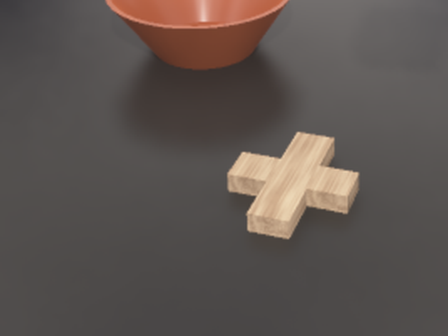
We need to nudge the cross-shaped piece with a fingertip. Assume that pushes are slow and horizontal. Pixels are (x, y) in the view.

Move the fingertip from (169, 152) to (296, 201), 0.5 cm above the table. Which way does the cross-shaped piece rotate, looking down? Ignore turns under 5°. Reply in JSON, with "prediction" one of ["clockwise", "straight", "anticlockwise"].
{"prediction": "anticlockwise"}
